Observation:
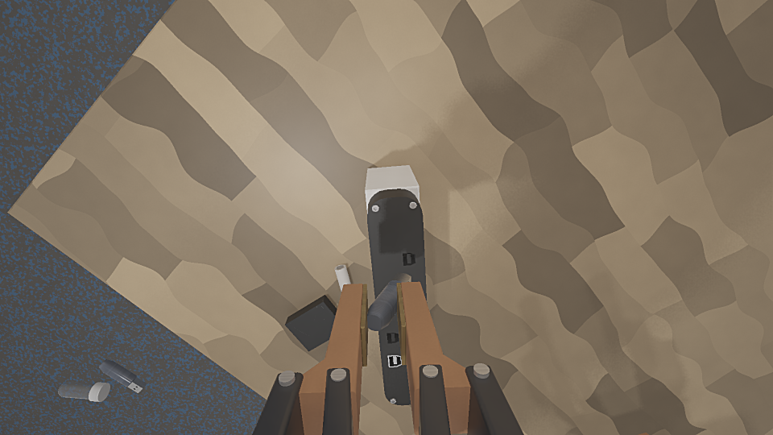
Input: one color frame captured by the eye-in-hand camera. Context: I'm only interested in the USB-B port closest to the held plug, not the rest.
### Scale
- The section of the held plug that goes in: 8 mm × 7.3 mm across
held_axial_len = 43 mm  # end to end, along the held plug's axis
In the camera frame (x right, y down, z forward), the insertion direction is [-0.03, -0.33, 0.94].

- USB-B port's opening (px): (409,259)
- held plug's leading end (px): (404,280)
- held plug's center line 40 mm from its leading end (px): (376,318)
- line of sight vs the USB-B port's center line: 26 degrees
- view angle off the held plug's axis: 31 degrees
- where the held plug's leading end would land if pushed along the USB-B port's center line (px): (401,258)
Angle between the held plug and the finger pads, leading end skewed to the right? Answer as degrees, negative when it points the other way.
22
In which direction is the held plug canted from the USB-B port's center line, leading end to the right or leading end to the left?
right
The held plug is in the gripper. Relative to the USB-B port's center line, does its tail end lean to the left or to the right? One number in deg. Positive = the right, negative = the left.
-21
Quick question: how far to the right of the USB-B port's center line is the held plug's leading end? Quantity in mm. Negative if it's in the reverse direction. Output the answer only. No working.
-4.6
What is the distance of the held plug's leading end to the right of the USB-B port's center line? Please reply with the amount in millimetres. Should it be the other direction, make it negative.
-4.6
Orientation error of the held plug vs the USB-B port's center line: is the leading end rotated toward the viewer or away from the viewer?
away
